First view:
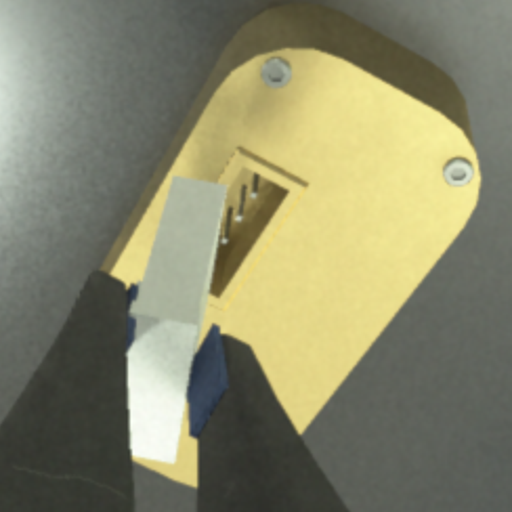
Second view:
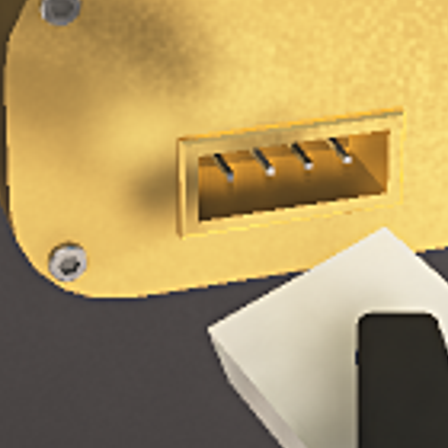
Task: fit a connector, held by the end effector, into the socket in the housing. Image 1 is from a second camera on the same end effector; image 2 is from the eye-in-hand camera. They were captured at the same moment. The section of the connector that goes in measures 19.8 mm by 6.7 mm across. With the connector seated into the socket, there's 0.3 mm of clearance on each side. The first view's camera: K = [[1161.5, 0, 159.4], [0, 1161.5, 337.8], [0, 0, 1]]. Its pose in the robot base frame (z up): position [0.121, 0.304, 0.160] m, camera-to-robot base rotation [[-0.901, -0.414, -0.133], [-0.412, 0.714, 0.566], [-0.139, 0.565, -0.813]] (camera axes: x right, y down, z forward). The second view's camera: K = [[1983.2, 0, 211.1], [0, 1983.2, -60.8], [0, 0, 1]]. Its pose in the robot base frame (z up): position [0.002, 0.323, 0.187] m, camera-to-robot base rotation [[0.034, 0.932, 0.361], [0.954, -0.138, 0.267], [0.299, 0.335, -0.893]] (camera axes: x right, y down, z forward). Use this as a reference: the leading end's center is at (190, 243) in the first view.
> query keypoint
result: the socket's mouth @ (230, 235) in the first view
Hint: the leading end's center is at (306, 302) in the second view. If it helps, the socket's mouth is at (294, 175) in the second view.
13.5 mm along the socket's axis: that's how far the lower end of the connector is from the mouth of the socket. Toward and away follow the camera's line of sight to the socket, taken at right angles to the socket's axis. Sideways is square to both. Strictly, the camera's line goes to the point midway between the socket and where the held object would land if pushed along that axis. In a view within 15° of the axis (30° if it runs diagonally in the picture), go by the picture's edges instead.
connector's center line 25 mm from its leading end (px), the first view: (157, 374)
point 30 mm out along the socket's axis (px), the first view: (207, 359)
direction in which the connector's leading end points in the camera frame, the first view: [0.17, -0.64, 0.75]
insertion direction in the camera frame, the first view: [0.14, -0.56, 0.81]
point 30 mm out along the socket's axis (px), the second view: (410, 326)
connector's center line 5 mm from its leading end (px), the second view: (329, 327)
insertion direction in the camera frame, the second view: [-0.30, -0.34, 0.89]
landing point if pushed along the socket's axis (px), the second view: (260, 236)
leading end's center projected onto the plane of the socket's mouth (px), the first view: (202, 194)

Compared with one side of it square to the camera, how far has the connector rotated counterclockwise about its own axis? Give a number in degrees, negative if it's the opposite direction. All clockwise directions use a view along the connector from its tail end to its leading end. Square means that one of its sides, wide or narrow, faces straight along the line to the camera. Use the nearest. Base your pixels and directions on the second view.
-18

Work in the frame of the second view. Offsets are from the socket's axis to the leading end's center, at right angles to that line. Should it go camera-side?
Yes.

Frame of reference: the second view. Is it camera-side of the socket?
No.

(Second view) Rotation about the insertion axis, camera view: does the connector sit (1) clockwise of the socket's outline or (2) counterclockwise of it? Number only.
2

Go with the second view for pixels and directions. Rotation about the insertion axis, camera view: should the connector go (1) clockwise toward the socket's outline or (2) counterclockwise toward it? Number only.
1

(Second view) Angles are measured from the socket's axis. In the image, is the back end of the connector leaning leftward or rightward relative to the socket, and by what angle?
Rightward, 6°

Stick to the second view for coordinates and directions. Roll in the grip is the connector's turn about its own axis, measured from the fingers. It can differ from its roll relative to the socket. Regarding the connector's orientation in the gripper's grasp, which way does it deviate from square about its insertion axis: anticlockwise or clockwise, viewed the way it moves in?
Anticlockwise

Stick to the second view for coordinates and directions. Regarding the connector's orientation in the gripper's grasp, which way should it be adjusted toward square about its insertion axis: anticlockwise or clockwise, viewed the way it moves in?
Clockwise
